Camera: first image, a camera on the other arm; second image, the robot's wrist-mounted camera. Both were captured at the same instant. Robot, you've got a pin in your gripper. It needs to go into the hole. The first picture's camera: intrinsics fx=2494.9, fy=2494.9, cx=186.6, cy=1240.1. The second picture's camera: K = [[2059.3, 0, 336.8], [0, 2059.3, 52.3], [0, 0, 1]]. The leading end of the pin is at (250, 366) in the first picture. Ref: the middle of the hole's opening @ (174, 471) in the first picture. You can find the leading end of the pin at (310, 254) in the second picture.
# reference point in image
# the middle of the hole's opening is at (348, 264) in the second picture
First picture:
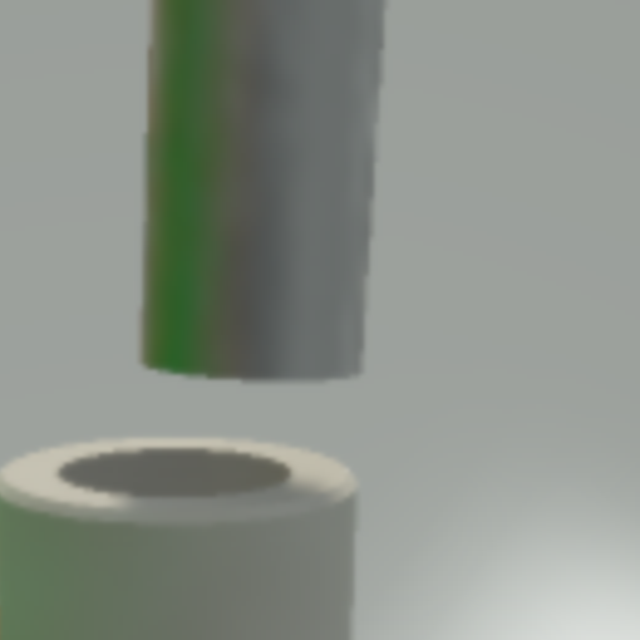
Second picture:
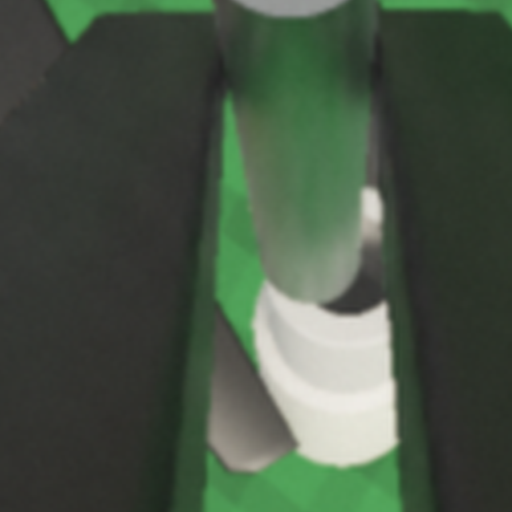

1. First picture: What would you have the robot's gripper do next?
Tilt the pin's tail end 2 deg to the left and 3 deg nearer to the camera, pivoting on its tip. Move the pin 2.9 mm to the left and 1.4 mm further from the camera. Then guide it straight in.
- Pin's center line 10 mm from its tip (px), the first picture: (264, 74)
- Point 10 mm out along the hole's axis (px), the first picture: (174, 195)
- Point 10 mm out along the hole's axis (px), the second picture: (349, 234)
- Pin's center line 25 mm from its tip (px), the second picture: (306, 189)
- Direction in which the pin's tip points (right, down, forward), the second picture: [0.00, 0.28, 0.96]
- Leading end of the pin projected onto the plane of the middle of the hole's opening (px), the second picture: (310, 266)
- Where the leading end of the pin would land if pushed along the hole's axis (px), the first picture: (249, 479)
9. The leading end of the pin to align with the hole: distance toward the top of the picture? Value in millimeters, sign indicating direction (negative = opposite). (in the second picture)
0.2
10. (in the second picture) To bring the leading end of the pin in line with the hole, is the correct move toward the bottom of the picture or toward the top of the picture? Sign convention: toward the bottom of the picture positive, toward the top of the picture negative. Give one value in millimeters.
-0.2
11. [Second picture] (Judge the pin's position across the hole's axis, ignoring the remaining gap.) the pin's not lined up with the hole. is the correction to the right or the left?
to the right
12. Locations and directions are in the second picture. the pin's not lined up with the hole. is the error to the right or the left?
to the left
